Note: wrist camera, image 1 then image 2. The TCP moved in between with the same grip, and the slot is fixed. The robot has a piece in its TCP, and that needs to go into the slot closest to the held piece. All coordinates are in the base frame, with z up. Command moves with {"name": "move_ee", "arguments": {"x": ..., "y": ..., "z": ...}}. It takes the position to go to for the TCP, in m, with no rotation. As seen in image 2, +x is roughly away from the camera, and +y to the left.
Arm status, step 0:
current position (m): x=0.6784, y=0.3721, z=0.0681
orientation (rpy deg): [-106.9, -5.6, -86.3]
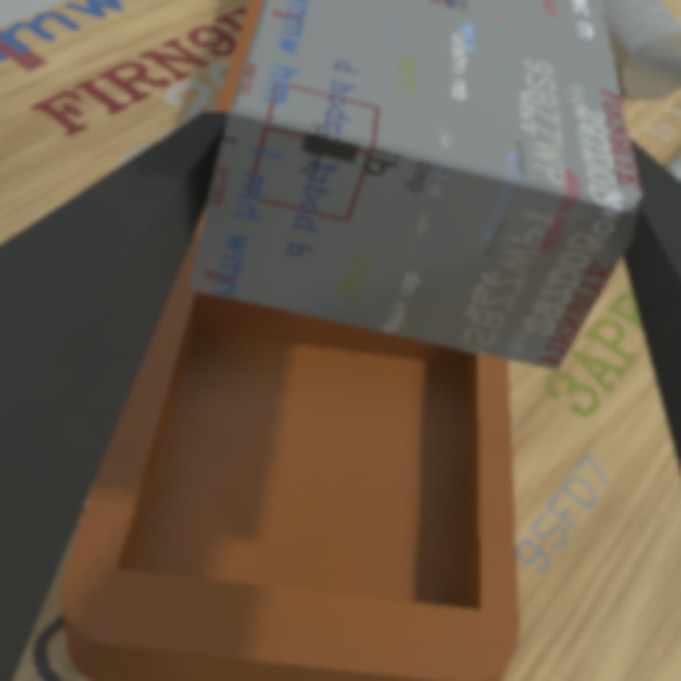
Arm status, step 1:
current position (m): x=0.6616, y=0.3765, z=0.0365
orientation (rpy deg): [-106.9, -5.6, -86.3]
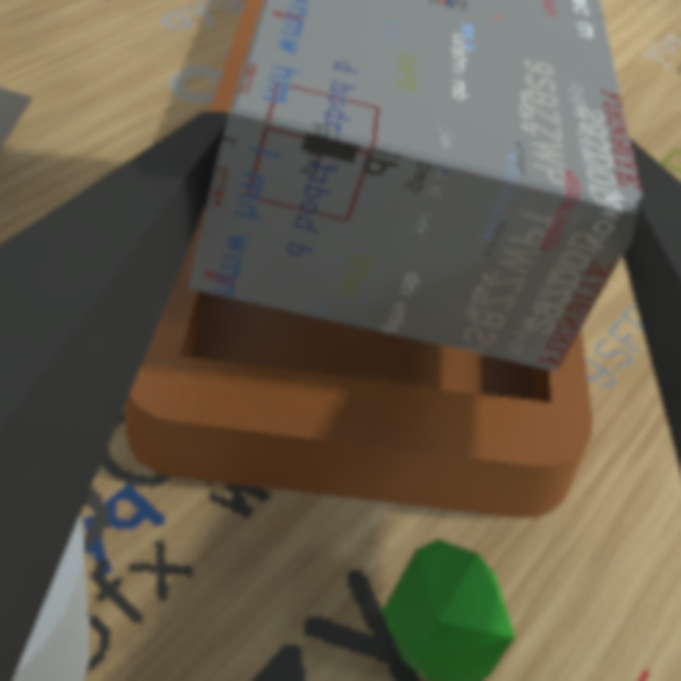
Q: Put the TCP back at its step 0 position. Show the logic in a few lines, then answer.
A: Now at x=0.6616, y=0.3765, z=0.0365
Move by x=0.0168, y=-0.0044, z=0.0316
x: 0.6616 + 0.0168 = 0.6784
y: 0.3765 - 0.0044 = 0.3721
z: 0.0365 + 0.0316 = 0.0681
So: {"name": "move_ee", "arguments": {"x": 0.6784, "y": 0.3721, "z": 0.0681}}

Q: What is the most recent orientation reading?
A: [-106.9, -5.6, -86.3]

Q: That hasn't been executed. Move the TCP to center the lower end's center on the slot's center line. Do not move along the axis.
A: {"name": "move_ee", "arguments": {"x": 0.6613, "y": 0.3765, "z": 0.0365}}
